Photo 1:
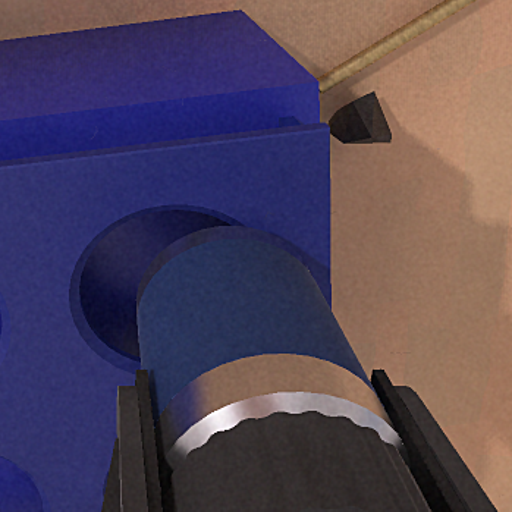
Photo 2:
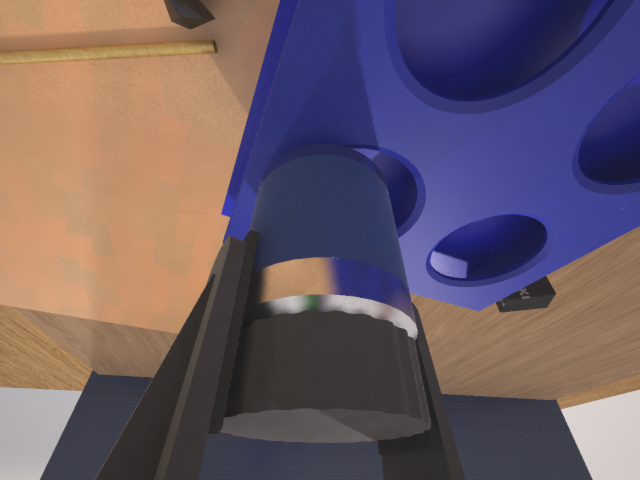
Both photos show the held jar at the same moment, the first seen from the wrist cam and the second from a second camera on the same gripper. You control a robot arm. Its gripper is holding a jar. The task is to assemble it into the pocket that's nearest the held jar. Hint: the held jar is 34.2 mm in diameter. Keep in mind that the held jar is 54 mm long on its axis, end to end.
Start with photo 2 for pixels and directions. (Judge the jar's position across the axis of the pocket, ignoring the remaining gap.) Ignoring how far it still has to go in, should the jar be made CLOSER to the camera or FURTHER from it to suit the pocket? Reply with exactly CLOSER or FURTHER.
FURTHER
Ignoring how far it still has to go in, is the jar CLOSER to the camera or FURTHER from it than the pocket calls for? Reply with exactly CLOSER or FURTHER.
CLOSER
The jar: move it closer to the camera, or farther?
Farther
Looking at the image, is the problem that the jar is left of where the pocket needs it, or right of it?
It's left of it.
